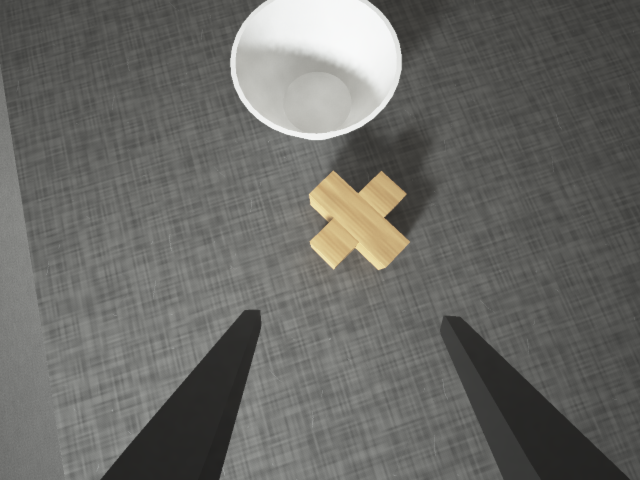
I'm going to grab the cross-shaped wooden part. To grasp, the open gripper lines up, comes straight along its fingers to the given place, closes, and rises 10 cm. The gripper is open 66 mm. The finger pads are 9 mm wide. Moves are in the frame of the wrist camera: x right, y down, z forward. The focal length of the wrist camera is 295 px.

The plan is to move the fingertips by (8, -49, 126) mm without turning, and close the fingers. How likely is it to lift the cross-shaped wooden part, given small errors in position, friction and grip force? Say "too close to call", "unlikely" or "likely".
unlikely

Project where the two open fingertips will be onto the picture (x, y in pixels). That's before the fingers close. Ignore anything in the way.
(302, 213) and (386, 215)
